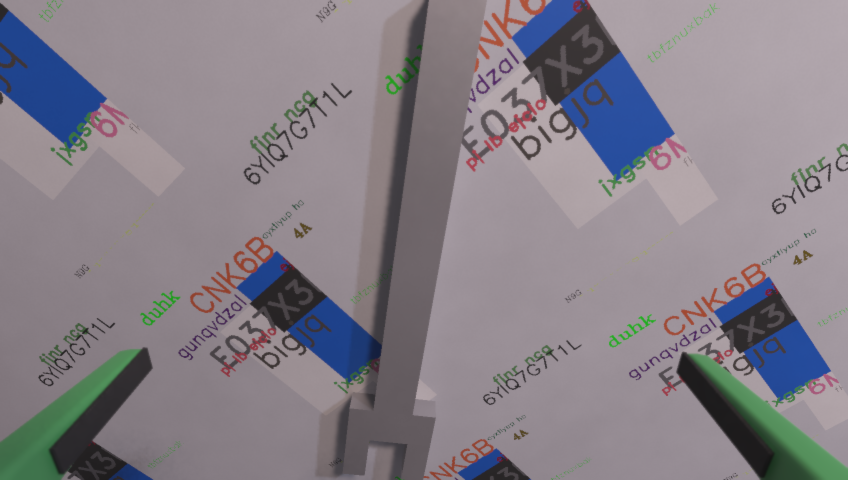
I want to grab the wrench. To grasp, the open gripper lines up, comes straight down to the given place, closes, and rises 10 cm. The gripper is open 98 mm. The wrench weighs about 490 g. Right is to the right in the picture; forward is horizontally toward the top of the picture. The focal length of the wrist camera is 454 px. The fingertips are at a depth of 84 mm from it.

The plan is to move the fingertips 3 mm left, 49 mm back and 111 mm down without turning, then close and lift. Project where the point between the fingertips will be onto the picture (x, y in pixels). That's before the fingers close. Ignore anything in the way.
(411, 292)

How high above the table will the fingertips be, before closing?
8 mm

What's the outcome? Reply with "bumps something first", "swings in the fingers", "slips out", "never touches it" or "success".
success

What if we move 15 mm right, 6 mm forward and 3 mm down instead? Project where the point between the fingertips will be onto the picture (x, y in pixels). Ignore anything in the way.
(496, 324)

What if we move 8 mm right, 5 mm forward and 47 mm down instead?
(448, 239)
